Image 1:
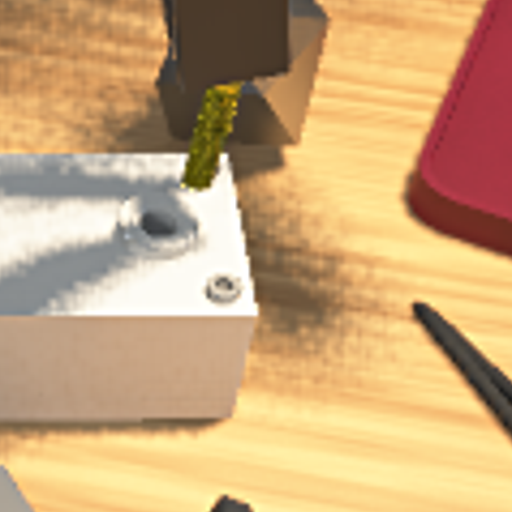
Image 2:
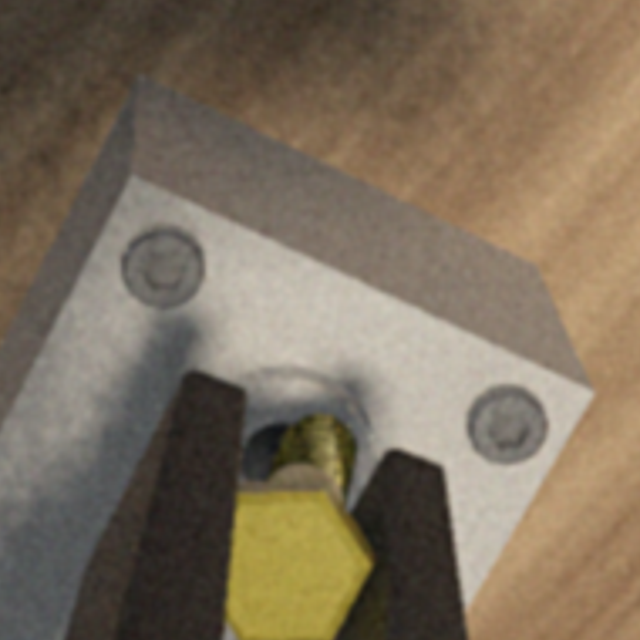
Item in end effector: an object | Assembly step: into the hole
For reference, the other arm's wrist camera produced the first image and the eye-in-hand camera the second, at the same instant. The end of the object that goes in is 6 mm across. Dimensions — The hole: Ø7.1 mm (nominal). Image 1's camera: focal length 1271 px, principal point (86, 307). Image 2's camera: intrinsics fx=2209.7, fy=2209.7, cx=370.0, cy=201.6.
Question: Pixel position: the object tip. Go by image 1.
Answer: (196, 183)
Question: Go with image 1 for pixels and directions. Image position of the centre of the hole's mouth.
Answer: (158, 219)
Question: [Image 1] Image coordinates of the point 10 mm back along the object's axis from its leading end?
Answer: (210, 135)
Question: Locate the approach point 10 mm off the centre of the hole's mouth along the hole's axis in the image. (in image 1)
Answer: (163, 180)
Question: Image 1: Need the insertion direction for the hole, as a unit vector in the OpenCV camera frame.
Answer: [-0.05, 0.65, 0.76]
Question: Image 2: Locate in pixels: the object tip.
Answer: (319, 449)
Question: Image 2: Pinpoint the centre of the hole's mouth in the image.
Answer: (283, 467)
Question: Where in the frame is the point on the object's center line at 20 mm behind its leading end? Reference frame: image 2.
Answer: (302, 505)
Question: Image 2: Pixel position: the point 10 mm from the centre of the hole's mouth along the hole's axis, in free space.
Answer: (289, 522)
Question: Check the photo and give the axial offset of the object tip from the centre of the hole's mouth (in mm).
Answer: 8.9 mm
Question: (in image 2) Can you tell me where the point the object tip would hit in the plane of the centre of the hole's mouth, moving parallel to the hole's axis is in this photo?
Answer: (313, 403)
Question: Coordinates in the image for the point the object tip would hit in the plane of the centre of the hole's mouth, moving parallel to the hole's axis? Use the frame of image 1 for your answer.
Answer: (190, 217)
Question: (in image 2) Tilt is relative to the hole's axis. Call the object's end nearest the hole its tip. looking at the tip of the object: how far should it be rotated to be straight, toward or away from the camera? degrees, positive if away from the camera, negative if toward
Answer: -14°
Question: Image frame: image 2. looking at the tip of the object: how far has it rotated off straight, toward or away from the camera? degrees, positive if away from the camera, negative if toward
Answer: +14°
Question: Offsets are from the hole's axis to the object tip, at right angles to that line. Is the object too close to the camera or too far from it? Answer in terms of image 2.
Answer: Too close
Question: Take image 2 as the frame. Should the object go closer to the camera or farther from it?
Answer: Farther
